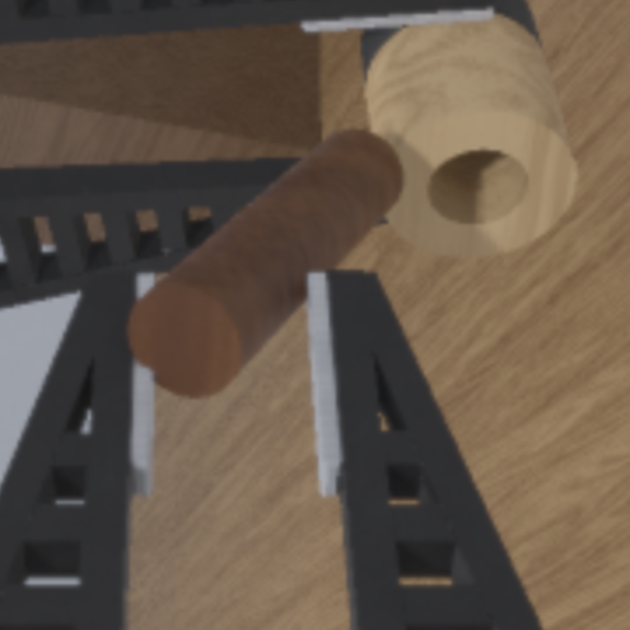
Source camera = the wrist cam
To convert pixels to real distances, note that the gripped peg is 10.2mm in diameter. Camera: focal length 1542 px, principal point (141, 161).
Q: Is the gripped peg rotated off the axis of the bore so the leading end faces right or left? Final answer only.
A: Right
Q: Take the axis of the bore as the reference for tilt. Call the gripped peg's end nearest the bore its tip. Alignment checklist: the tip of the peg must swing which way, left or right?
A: left
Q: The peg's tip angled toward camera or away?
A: away
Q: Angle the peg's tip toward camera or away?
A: toward
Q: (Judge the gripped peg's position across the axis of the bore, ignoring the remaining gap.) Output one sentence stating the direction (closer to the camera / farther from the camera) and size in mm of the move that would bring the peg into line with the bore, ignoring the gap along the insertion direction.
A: Move it 7.9 mm farther from the camera.
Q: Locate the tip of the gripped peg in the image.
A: (357, 174)
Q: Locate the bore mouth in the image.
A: (477, 187)
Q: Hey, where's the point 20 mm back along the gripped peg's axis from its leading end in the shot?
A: (290, 238)
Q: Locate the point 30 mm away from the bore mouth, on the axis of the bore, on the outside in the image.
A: (520, 394)
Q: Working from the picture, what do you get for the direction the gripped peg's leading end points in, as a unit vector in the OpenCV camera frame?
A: [0.44, -0.30, 0.85]
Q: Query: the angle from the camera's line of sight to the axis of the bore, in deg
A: 42.4 degrees
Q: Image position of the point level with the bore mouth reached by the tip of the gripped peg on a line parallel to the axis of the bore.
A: (355, 152)
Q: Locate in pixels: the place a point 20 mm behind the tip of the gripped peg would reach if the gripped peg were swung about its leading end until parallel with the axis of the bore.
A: (373, 308)
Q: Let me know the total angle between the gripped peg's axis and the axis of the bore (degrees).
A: 31.5 degrees
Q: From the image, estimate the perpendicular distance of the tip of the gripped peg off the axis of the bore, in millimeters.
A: 14.8 mm
